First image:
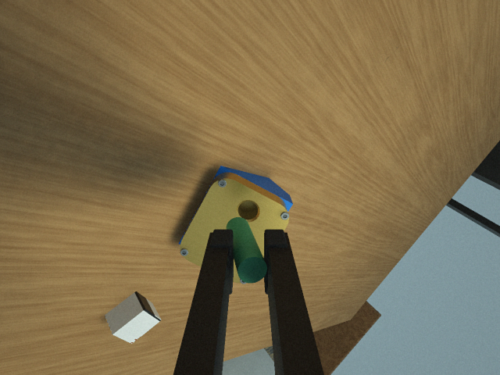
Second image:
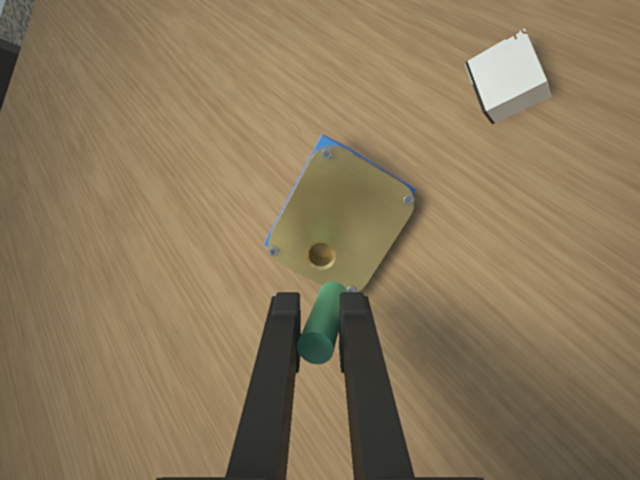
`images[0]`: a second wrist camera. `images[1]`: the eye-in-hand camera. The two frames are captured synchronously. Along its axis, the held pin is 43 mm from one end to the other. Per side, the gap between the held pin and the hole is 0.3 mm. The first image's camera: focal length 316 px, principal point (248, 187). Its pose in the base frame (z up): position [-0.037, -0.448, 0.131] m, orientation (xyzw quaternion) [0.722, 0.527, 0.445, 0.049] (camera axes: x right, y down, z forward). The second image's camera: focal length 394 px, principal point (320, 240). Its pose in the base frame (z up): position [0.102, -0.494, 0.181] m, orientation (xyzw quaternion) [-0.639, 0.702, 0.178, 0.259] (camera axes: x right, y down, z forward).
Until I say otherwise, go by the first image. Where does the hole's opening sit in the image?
(247, 211)

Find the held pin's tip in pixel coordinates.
(237, 227)

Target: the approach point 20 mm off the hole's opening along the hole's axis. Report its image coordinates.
(247, 223)

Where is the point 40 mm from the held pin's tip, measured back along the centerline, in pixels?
(251, 266)

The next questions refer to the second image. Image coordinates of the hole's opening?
(320, 255)

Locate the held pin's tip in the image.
(333, 294)

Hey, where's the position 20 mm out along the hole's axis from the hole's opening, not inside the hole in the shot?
(320, 270)

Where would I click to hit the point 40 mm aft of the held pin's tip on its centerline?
(316, 343)

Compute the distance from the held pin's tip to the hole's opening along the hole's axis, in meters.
0.0364 m

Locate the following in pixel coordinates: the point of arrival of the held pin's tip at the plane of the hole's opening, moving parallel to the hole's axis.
(331, 264)

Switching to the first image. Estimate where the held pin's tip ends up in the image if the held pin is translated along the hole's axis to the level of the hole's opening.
(239, 204)

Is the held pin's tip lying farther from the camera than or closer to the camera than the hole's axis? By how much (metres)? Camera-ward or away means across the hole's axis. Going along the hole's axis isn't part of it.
Closer, 0.0048 m

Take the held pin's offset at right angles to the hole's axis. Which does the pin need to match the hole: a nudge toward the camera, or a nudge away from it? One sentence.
It needs a nudge away from the camera.

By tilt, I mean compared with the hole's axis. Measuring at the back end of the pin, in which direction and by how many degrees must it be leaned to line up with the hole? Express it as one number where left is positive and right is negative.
+11°

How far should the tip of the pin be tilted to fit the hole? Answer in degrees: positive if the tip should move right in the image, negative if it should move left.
+11°

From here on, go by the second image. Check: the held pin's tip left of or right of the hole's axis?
Right

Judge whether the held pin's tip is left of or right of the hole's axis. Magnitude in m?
Right, 0.0055 m
